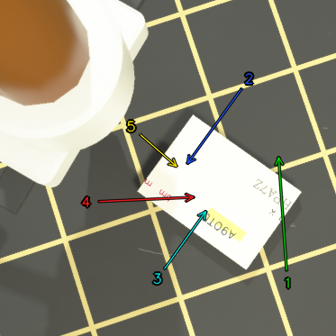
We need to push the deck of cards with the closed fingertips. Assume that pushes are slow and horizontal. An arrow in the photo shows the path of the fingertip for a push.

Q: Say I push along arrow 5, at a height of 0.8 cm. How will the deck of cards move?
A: It slides along with almost no turn.
